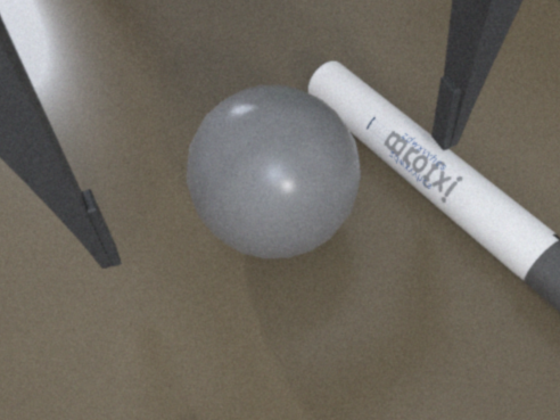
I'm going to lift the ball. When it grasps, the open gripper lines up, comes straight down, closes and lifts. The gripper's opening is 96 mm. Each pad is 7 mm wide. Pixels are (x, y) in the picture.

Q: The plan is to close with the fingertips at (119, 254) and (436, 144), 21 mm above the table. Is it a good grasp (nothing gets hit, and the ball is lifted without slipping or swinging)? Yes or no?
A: Yes
